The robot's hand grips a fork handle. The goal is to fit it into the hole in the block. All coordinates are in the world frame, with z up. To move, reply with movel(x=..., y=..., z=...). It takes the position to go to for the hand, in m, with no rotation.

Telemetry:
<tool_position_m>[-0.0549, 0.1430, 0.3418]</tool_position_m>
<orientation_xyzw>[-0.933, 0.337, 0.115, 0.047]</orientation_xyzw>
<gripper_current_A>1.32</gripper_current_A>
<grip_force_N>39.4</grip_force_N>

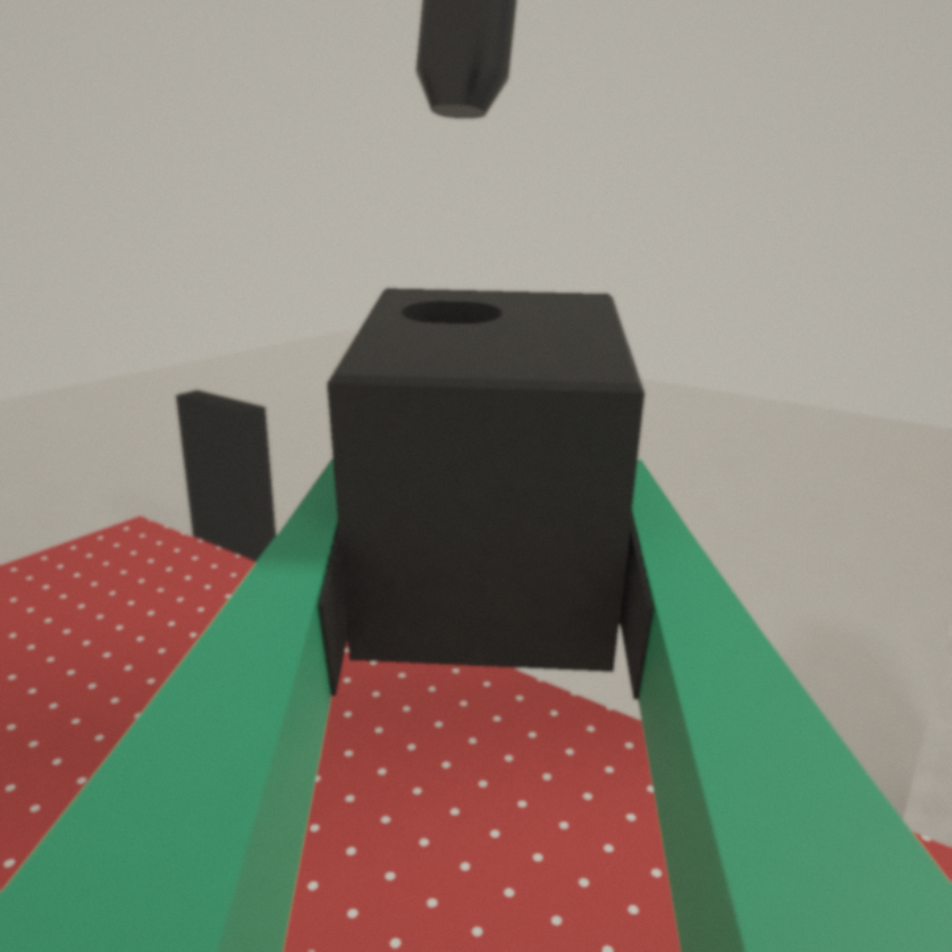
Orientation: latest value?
[-0.933, 0.337, 0.115, 0.047]
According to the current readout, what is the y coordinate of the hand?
0.1430 m
